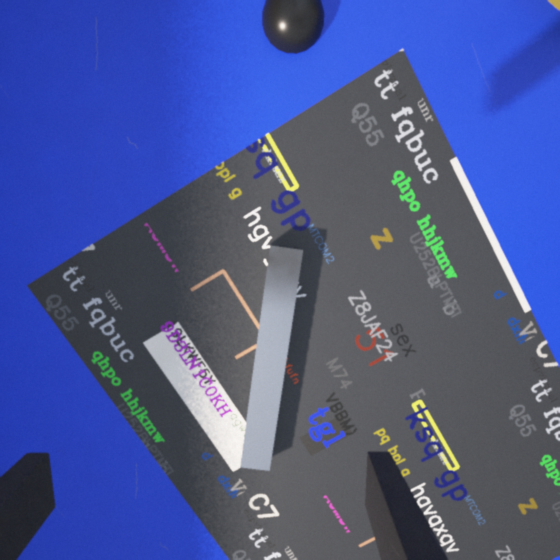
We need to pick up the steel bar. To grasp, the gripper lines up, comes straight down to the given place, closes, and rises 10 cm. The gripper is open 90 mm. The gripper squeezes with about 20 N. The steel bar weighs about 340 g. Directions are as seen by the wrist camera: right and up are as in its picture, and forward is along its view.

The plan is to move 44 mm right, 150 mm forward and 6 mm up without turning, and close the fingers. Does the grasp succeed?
Yes

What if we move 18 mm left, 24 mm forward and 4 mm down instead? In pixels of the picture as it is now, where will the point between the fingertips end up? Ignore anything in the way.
(169, 457)

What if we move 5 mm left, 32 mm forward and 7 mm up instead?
(213, 415)

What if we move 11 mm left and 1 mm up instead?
(170, 476)

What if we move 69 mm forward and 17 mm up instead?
(236, 366)
